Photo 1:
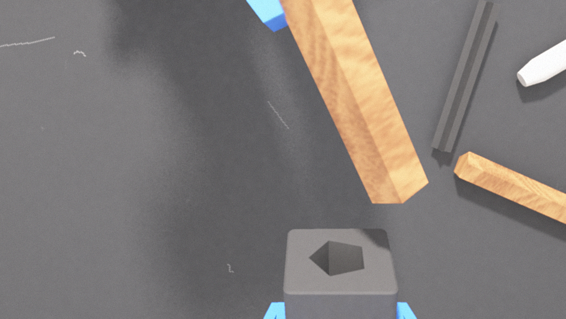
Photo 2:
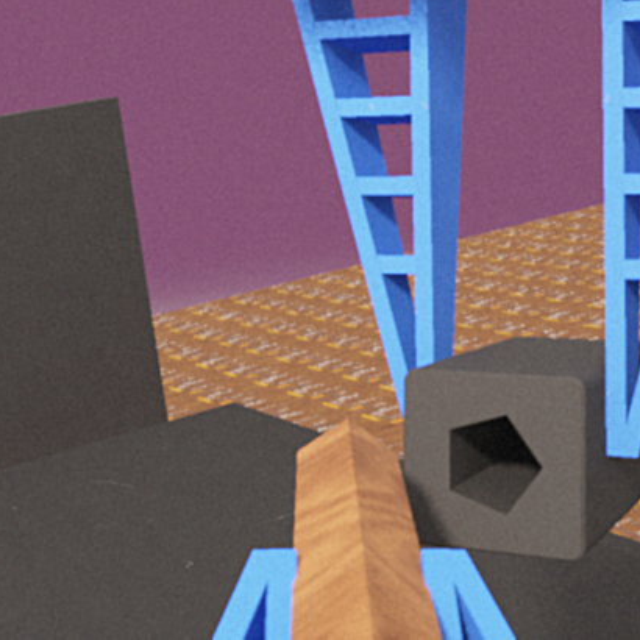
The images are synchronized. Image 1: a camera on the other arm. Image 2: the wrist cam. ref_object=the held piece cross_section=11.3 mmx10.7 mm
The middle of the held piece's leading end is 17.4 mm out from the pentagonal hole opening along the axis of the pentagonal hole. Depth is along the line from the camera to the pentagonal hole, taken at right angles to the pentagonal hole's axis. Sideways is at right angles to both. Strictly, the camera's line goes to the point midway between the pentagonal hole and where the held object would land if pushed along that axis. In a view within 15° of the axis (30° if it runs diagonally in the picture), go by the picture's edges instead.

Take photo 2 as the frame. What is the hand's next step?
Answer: Tilt the held piece's tail end 15 degrees toward the top of the picture and 19 degrees to the far side, pivoting on its tip. Turn it 16 degrees clockwise, as seen from its tail end. Move the held piece 7 mm toward the bottom of the picture and 10 mm to the near side. Then push it straight in.
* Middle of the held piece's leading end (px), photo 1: x=399, y=189
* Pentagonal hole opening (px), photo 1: x=338, y=257
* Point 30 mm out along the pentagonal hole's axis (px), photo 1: x=338, y=128
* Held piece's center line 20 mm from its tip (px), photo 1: x=359, y=99
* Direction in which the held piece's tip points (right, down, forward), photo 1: [0.44, 0.84, 0.33]
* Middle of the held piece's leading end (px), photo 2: x=346, y=467
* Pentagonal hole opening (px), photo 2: x=490, y=463
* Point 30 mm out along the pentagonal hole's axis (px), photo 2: x=406, y=511
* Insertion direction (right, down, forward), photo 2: [0.46, -0.01, 0.89]
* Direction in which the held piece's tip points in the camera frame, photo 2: [0.06, -0.08, 0.99]
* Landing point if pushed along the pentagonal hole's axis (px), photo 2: x=399, y=444
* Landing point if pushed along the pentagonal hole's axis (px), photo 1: x=395, y=261
